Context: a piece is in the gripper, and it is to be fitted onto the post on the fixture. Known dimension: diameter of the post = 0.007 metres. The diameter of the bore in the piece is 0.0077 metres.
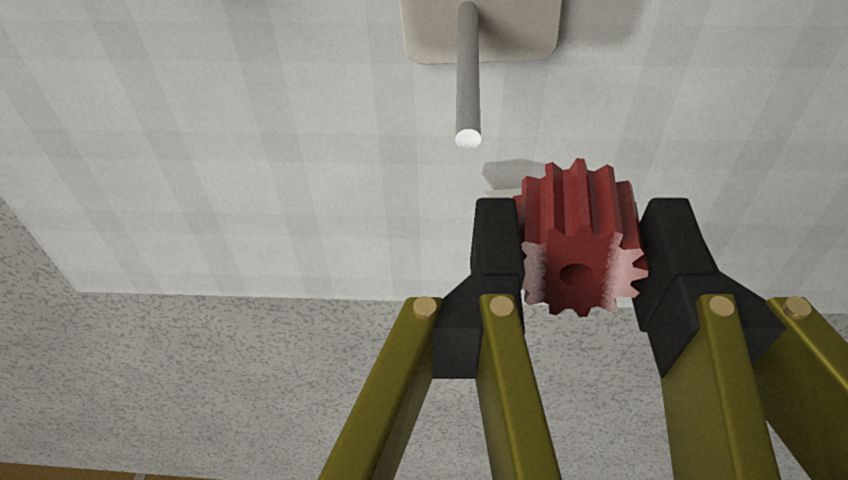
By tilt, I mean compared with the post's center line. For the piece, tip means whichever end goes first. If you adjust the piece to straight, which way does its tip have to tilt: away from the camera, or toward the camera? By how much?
Toward the camera, 6 degrees
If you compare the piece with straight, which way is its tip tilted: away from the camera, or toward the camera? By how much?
Away from the camera, 6 degrees
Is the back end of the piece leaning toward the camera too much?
Yes
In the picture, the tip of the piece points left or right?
right
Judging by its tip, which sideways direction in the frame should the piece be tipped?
Left
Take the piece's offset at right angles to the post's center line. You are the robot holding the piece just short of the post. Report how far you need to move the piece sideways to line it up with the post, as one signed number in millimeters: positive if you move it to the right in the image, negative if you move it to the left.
-25.8 mm
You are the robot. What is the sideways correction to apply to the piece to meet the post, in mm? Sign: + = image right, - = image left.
-25.8 mm
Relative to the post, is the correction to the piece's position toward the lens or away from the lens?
Toward the lens
